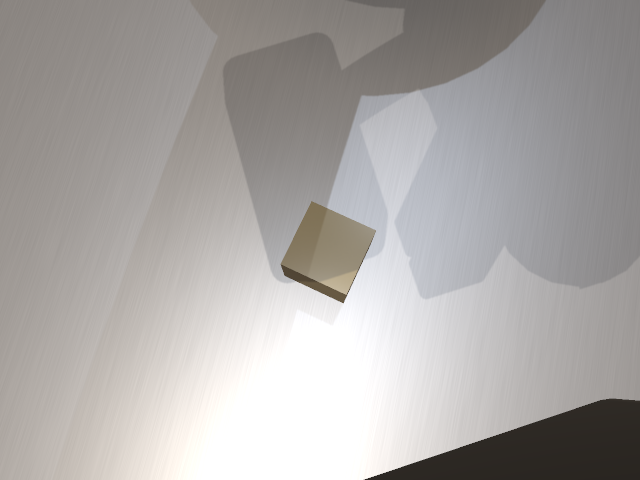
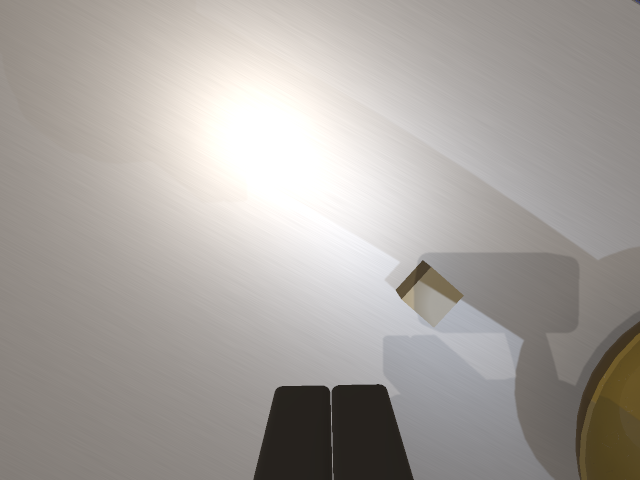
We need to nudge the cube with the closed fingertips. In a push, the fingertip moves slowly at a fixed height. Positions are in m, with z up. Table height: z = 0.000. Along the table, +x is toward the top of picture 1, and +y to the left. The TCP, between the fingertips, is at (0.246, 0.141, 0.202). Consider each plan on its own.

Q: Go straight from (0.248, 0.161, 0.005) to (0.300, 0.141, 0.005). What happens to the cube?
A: It slides, and turns counterclockwise by about 45° (seen from above).

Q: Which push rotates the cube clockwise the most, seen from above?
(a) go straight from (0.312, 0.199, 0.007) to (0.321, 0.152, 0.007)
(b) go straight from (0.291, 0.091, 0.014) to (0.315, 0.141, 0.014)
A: (a)

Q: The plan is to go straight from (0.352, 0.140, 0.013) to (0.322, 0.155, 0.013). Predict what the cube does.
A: It slides, and turns counterclockwise by about 45° (seen from above).
